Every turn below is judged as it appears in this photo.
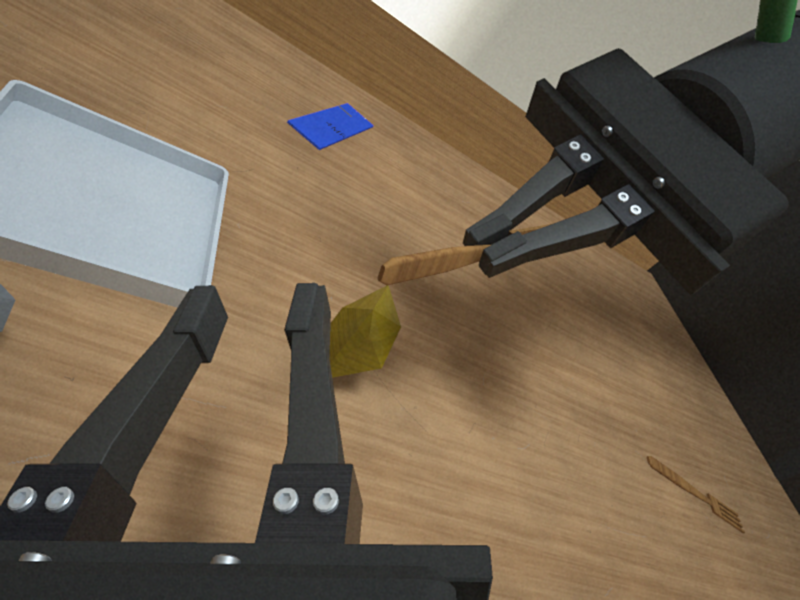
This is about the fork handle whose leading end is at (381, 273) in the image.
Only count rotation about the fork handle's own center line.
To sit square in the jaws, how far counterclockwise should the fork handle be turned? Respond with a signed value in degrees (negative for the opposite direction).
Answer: -16
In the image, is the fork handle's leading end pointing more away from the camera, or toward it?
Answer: toward
